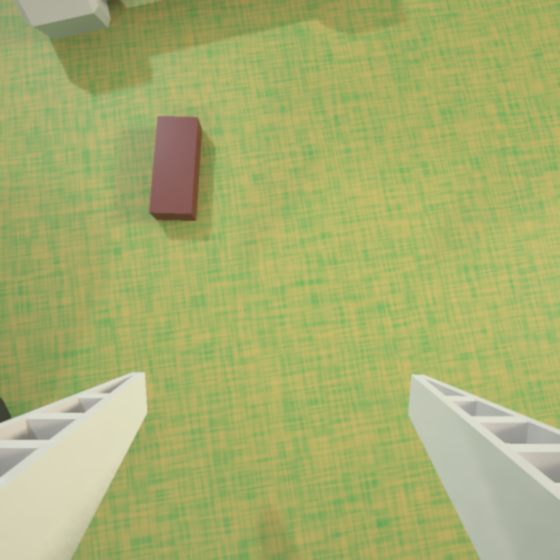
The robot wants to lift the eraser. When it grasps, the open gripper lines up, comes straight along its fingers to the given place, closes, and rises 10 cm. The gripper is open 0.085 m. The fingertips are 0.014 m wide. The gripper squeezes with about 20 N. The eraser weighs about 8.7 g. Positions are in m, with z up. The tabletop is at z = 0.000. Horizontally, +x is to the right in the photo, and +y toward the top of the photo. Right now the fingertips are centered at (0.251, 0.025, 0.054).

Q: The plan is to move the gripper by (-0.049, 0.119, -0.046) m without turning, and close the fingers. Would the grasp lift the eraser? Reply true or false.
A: true

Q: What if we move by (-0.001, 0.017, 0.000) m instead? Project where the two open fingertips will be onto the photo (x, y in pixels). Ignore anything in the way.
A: (144, 339) and (402, 341)

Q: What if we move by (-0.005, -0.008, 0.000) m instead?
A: (129, 418) and (395, 420)

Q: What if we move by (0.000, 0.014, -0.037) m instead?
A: (178, 346) and (377, 347)
